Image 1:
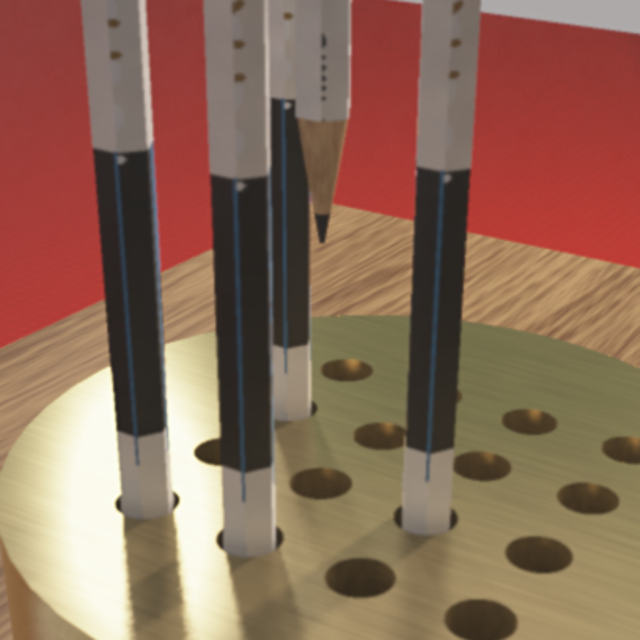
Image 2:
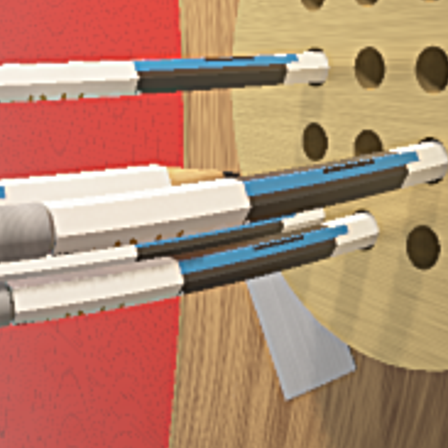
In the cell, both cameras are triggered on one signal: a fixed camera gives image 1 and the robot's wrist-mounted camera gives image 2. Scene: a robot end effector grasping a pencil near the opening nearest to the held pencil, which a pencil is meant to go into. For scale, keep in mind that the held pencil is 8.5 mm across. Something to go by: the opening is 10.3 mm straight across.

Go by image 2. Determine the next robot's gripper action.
It's lined up and straight, so push it straight in.
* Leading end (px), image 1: (322, 242)
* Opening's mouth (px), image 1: (320, 483)
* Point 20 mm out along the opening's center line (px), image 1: (321, 371)
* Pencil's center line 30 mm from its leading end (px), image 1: (323, 33)
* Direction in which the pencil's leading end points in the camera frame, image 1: [-0.05, 0.89, 0.46]
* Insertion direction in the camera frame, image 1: [-0.05, 0.89, 0.46]
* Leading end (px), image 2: (238, 174)
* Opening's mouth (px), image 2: (368, 150)
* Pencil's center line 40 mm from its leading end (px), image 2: (59, 197)
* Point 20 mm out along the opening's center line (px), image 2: (311, 161)
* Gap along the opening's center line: 41.1 mm
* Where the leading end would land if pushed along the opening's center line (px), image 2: (368, 152)
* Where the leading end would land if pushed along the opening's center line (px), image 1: (320, 484)
